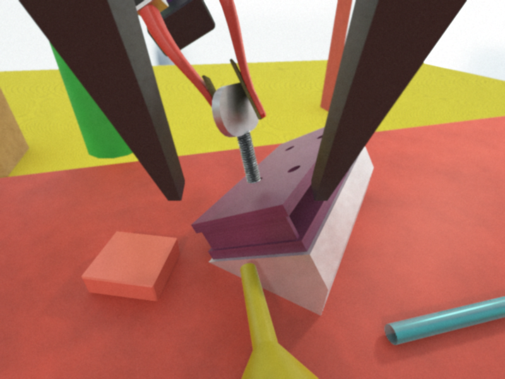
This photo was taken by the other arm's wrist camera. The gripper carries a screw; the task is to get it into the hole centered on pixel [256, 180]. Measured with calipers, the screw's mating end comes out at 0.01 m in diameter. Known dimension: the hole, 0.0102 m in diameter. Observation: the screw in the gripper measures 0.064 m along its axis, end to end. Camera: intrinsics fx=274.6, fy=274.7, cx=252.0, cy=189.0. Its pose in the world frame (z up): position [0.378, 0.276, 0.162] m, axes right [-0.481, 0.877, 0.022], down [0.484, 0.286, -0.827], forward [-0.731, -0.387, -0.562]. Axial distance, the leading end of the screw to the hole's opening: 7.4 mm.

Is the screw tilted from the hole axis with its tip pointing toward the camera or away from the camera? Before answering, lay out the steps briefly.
If it were straight, the screw would be seen about 77° from end-on
It's seen about 70° from end-on
Its back end leans 77 - 70 = 7° toward the camera, so its tip points away from the camera
Final answer: Away
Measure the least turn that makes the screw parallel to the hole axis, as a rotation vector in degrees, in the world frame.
[16, 3, 2]
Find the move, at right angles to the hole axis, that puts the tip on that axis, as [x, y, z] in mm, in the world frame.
[-22.8, -13.5, -8.9]
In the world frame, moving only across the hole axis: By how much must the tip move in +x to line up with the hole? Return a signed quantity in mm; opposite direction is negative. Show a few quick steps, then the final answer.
Move right ≈ 2.0 mm, along [-0.63, 0.65, 0.42]
Move away from the camera ≈ 27.9 mm, along [-0.77, -0.53, -0.35]
x: 2.0 × -0.63 + 27.9 × -0.77 = -22.7 mm
Final answer: -22.7
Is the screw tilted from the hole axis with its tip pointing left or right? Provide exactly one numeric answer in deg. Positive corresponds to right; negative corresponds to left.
-15
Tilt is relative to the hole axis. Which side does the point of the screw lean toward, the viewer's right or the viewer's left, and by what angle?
The viewer's left, 15°
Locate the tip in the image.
(254, 181)
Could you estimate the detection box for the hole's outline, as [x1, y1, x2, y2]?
[251, 177, 262, 183]
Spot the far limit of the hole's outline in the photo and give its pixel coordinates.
(256, 179)
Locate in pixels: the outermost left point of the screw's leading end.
(247, 182)
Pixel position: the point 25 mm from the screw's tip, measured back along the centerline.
(246, 146)
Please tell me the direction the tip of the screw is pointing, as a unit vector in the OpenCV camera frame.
[0.21, 0.91, 0.36]
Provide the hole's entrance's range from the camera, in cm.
21.9 cm
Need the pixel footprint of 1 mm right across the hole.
1.3
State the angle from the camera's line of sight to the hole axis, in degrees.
76
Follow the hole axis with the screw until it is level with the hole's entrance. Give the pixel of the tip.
(258, 190)
